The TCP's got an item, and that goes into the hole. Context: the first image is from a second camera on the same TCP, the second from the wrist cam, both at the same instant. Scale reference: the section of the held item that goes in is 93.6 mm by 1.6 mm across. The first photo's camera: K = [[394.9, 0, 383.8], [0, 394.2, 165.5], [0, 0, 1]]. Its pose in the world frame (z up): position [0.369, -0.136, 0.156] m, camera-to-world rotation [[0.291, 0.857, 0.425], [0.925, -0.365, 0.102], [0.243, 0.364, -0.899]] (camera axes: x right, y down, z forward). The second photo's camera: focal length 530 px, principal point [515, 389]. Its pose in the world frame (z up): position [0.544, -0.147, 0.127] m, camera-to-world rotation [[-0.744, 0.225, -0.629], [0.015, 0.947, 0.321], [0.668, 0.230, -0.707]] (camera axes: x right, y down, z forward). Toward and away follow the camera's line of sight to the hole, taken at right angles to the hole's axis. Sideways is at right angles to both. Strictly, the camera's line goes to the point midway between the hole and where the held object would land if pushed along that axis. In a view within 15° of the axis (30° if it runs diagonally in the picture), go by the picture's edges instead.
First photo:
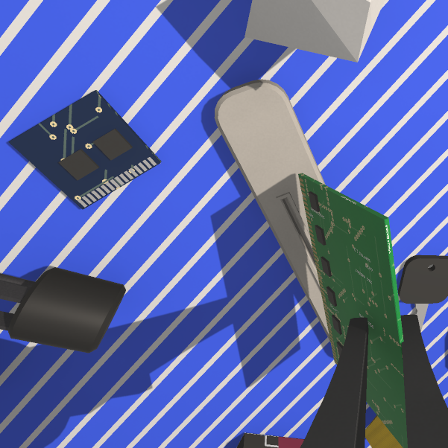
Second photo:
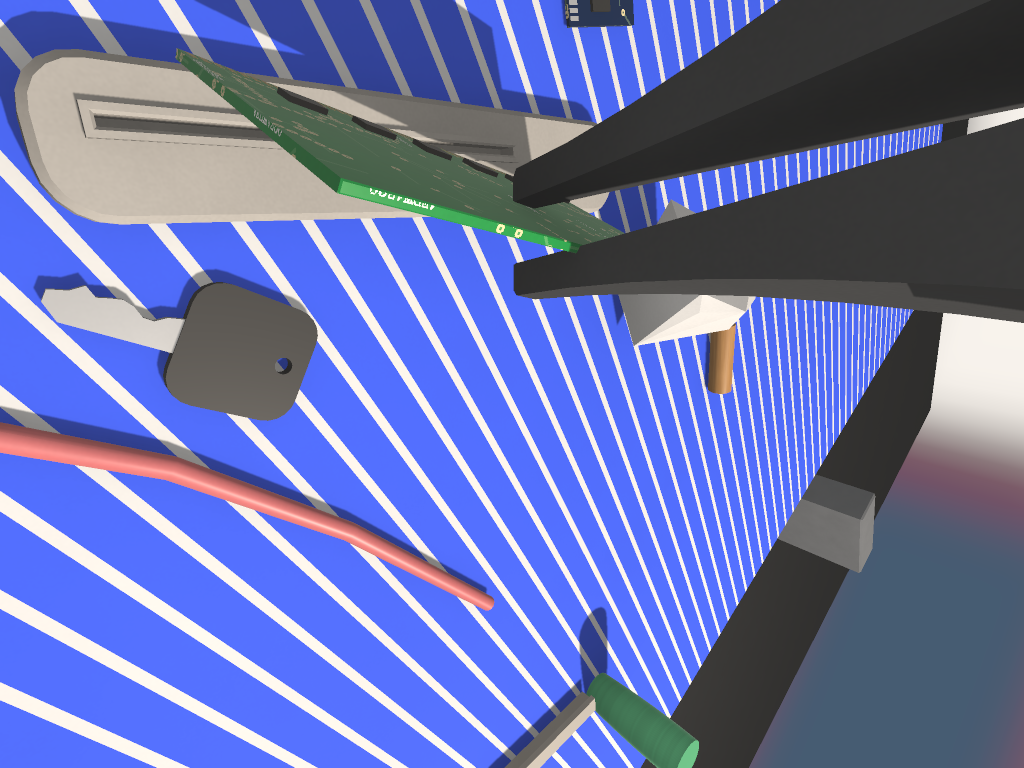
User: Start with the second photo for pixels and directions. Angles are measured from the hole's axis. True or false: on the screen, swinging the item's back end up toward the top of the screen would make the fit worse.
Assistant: False

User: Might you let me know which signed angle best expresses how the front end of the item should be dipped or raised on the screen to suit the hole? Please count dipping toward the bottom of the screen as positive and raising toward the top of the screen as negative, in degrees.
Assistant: +22°

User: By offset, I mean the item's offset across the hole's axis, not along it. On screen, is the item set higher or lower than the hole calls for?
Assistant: lower

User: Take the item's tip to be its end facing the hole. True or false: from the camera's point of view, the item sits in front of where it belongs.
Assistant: False

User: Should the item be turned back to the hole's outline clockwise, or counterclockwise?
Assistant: counterclockwise

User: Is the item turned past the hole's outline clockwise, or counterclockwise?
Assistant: clockwise
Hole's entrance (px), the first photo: [325, 284]
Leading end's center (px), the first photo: [319, 275]
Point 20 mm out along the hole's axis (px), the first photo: [331, 315]
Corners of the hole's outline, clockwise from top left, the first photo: [284, 204], [288, 202], [359, 348], [355, 350]
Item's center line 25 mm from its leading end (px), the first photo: [348, 302]
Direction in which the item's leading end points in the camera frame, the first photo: [-0.57, -0.20, 0.80]
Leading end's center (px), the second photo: [411, 141]
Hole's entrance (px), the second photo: [357, 139]
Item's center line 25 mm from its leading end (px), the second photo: [475, 180]
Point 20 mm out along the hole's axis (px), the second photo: [404, 128]
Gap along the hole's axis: 6 mm
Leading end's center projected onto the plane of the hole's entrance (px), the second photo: [398, 143]
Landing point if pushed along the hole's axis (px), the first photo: [318, 267]

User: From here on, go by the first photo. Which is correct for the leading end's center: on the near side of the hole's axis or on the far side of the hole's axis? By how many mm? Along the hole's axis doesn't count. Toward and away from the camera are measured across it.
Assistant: 10 mm to the near side
